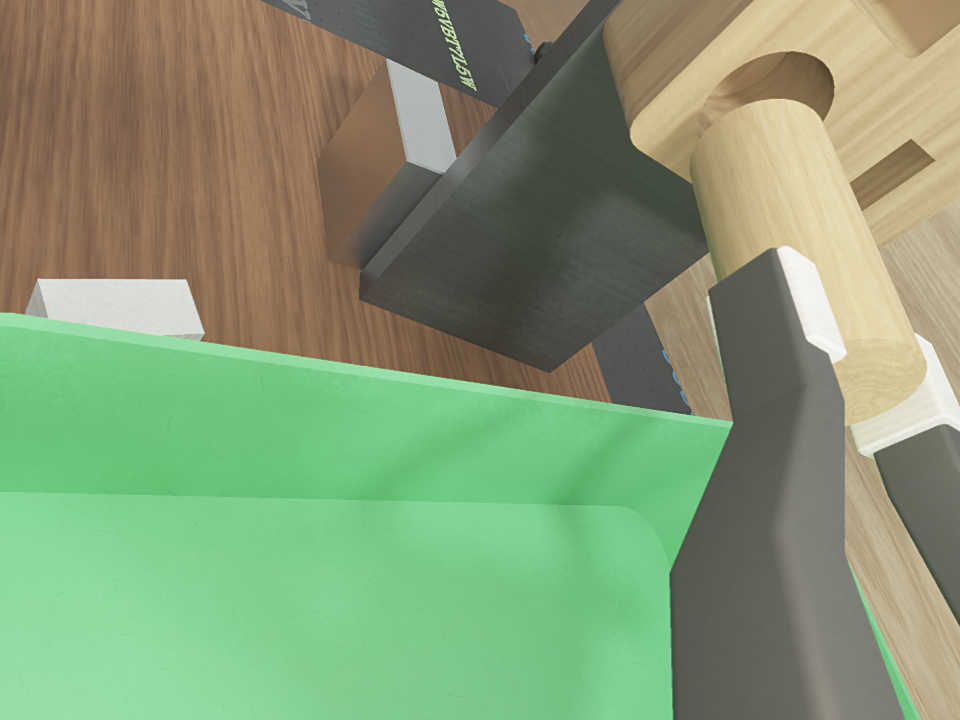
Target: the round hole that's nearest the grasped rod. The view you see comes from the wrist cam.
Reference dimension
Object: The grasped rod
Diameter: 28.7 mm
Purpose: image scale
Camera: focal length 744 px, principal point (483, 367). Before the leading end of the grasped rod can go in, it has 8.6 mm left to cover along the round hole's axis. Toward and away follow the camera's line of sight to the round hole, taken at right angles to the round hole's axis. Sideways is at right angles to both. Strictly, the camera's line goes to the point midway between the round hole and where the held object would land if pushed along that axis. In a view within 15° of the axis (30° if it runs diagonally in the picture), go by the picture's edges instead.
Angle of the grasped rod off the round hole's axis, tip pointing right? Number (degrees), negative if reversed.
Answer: 3
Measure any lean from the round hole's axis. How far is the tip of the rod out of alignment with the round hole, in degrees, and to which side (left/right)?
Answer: 3 degrees, right
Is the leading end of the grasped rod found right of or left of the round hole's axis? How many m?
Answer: left, 0.0051 m
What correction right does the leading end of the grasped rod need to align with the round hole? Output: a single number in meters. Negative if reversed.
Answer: 0.0051
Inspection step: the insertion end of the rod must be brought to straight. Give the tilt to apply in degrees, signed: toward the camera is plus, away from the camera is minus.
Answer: 2°
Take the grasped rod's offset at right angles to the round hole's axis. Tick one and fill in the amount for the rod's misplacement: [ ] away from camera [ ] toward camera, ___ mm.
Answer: Away from camera, 2.3 mm
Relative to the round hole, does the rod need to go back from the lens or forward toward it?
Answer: Forward toward the lens, 2.3 mm.
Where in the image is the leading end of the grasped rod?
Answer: (756, 155)
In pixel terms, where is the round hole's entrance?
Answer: (764, 112)
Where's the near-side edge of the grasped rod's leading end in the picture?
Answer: (734, 109)
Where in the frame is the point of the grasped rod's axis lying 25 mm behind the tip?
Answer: (783, 237)
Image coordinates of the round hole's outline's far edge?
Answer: (783, 155)
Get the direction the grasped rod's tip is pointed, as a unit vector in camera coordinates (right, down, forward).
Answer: [-0.01, -0.82, 0.58]
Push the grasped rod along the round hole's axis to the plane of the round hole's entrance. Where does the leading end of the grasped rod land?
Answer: (745, 130)
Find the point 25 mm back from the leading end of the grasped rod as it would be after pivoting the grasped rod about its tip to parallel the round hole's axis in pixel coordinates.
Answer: (790, 237)
